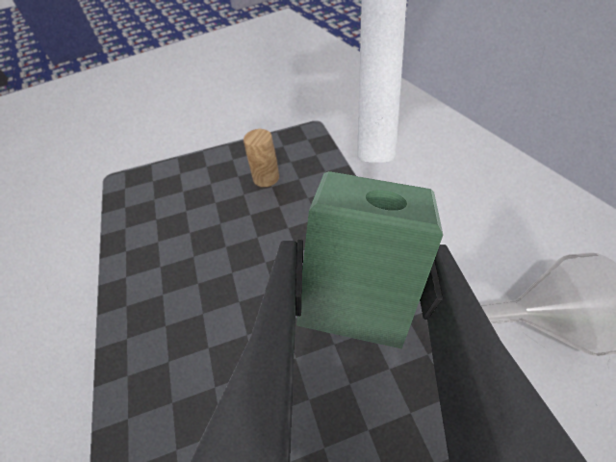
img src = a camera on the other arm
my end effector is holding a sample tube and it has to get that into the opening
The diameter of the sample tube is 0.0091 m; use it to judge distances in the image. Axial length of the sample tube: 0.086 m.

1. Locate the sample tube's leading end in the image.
(376, 159)
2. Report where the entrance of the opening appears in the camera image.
(386, 199)
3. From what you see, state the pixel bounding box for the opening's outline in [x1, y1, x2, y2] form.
[365, 190, 406, 210]
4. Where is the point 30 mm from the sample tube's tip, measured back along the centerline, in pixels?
(383, 14)
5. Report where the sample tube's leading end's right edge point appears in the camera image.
(393, 159)
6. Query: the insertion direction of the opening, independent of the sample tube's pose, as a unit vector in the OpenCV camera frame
[-0.09, 0.83, 0.55]
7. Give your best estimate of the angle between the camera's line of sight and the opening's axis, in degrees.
63°
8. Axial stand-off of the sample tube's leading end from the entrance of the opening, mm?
8.6 mm
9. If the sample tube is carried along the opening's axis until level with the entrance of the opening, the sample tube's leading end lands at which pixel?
(369, 190)
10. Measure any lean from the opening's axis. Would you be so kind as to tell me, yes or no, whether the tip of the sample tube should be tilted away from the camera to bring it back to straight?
Yes
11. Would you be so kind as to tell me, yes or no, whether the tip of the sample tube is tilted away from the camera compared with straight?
No
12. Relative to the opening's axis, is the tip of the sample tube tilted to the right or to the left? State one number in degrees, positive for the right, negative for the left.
9
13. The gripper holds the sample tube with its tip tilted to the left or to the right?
The tip is tilted to the right.
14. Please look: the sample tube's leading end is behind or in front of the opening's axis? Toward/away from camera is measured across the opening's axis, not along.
Behind
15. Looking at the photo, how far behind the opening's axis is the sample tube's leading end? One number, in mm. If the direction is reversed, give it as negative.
3.1
